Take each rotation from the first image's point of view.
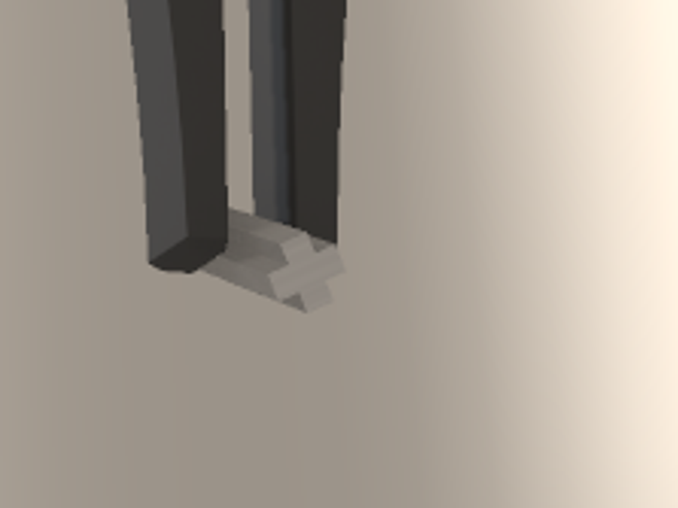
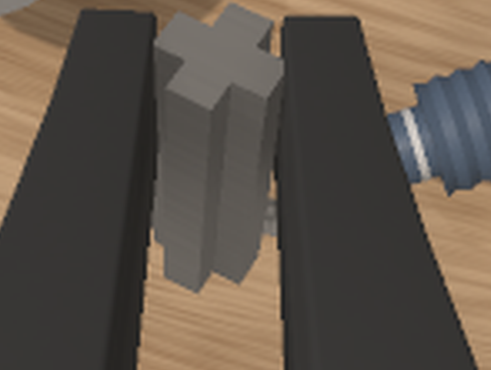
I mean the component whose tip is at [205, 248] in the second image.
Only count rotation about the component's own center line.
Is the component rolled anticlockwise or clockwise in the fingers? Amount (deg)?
anticlockwise, 28 deg
